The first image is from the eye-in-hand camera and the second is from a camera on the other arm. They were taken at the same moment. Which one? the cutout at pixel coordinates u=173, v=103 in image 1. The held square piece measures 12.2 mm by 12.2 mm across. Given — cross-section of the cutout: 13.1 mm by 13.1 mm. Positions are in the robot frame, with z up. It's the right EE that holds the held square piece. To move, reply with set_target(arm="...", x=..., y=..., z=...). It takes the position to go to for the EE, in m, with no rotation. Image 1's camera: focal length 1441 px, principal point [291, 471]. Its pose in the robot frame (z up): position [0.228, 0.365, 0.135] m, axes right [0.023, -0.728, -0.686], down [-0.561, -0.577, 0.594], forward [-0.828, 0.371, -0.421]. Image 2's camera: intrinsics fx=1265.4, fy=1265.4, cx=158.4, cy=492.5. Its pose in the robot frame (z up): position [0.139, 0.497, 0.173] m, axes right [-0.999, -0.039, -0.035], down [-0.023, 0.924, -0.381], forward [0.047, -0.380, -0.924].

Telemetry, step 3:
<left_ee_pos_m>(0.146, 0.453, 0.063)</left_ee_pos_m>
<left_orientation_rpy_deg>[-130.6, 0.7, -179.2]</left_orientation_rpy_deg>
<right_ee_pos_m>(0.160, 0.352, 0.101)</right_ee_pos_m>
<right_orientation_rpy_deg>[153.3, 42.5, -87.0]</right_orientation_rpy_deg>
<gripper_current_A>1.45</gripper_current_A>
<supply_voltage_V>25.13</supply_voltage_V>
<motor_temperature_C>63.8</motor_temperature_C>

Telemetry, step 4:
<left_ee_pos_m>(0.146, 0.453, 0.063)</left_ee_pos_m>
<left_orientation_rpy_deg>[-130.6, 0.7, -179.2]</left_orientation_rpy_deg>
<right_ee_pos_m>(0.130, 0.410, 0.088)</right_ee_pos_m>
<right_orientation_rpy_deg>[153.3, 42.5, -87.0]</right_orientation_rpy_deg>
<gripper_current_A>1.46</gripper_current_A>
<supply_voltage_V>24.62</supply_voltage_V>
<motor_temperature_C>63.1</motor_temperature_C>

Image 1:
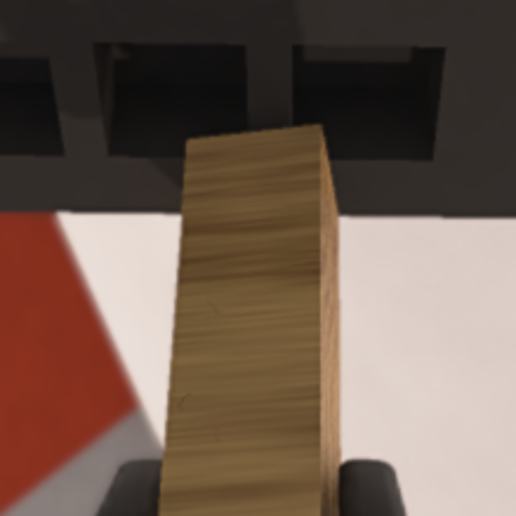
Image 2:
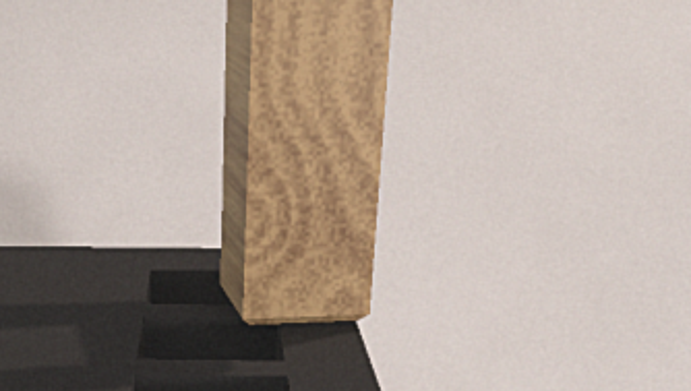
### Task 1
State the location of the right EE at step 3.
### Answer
(0.160, 0.352, 0.101)
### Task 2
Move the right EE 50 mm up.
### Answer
set_target(arm="right", x=0.130, y=0.410, z=0.138)
